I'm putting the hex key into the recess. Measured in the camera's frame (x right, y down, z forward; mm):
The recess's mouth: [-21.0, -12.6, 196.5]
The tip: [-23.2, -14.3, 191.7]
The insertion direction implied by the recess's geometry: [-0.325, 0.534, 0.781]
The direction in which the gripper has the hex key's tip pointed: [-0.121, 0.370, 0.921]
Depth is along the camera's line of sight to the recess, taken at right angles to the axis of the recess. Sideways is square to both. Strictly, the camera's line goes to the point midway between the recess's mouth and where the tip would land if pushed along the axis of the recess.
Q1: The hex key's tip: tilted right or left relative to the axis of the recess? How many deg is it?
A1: right, 8°

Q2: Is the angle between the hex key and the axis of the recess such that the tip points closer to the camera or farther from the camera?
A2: farther

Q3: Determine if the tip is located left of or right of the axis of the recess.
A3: left

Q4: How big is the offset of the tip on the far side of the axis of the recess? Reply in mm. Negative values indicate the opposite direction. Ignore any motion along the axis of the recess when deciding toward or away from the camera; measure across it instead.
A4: -2.1
